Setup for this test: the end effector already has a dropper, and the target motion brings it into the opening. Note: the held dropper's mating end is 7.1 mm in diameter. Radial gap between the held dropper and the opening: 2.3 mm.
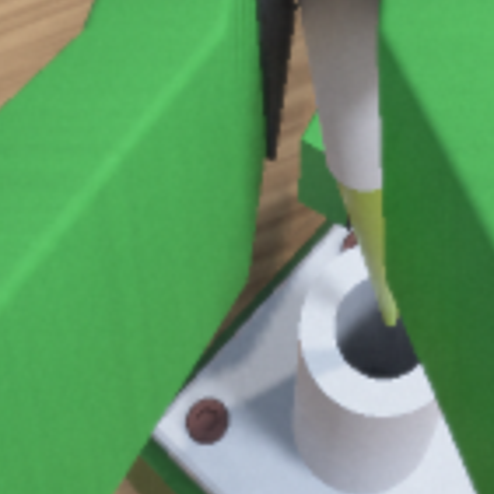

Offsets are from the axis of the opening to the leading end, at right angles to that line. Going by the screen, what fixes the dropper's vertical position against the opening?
Bring it higher
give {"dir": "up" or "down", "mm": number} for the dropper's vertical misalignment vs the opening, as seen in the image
{"dir": "down", "mm": 1.2}
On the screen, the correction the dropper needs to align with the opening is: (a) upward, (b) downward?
(a) upward
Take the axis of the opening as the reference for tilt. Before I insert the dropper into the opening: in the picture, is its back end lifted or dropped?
Lifted
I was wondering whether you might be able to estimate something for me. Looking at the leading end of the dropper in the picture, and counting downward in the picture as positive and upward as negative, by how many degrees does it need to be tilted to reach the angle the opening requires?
-4.0°
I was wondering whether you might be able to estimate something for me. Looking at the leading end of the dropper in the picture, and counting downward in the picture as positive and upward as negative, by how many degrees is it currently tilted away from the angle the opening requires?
+4.0°
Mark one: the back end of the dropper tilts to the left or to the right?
left
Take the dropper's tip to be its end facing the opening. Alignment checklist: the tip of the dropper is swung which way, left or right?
right
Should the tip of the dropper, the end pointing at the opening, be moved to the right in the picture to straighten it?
No
